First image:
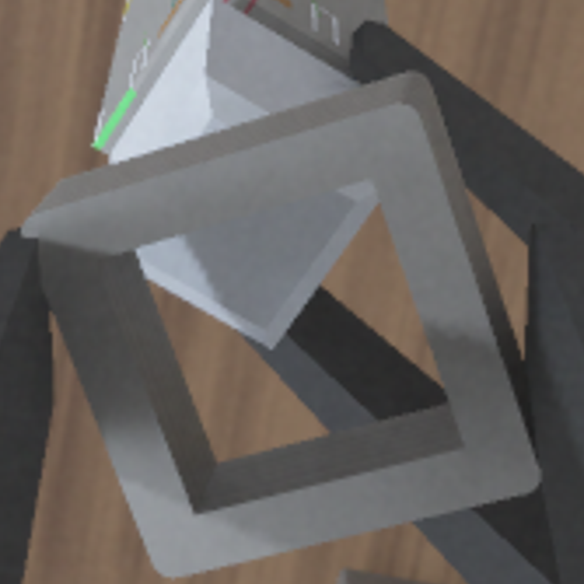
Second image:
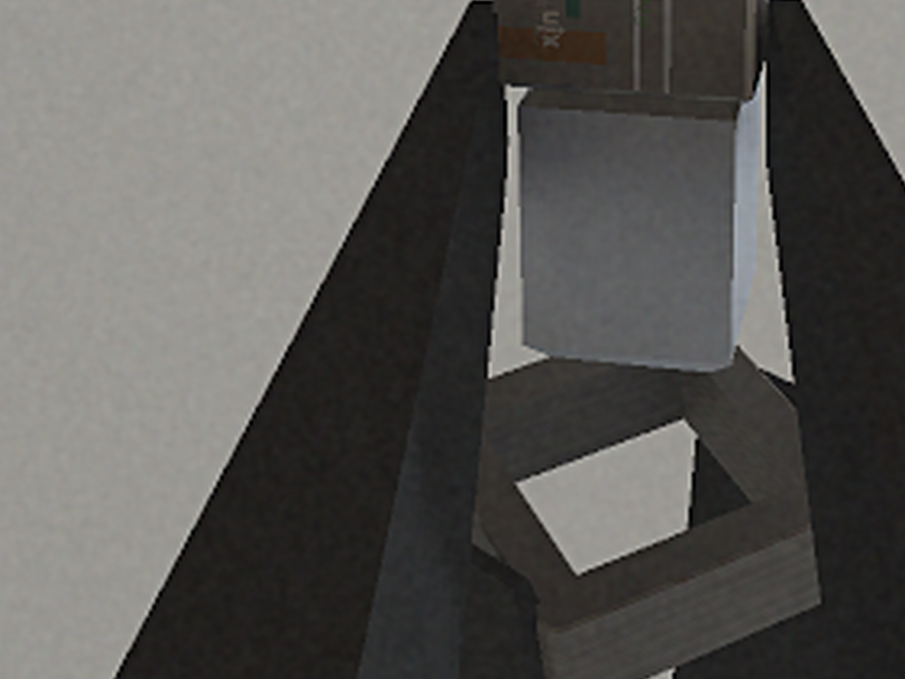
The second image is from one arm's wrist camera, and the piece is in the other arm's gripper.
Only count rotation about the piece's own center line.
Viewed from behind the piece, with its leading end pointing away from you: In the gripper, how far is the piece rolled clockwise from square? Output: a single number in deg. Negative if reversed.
-19
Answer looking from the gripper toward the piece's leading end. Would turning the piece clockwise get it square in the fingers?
Yes
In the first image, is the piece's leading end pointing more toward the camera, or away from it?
Away
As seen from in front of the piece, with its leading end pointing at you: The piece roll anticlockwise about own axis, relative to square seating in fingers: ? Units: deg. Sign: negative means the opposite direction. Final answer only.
-19
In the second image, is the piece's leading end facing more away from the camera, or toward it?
Toward
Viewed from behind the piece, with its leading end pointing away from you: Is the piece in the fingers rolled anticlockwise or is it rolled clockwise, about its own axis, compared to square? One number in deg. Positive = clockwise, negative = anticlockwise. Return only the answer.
-19
